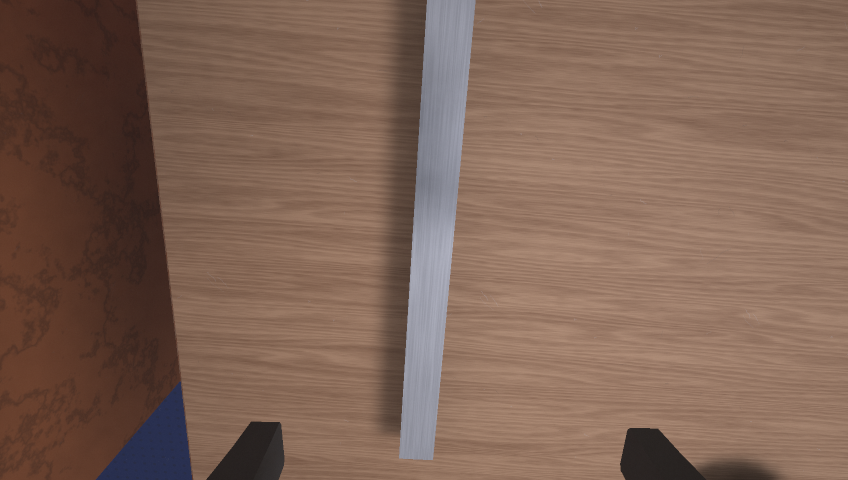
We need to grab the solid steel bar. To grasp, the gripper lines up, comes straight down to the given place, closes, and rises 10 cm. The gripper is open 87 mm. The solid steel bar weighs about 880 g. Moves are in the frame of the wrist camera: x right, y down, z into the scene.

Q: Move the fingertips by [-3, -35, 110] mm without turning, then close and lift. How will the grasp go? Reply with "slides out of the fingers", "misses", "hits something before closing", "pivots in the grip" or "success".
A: misses

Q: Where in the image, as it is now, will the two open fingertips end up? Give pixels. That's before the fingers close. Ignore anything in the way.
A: [347, 271] and [518, 274]

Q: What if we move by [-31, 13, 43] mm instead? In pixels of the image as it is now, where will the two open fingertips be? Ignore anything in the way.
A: [234, 421] and [480, 425]

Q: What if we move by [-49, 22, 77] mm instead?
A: [228, 407] and [428, 411]

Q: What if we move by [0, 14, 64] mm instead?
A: [334, 402] and [550, 406]

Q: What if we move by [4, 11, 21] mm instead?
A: [318, 444] and [603, 449]
